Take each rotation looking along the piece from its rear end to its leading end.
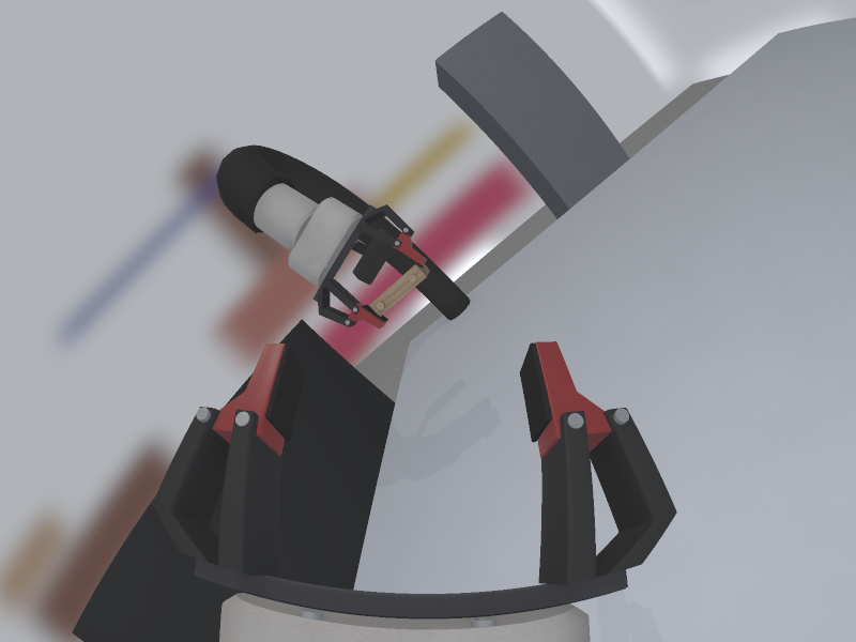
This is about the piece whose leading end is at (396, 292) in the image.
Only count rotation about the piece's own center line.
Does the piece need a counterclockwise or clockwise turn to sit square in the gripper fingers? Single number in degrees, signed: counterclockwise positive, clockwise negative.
-16

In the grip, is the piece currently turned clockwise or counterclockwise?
counterclockwise
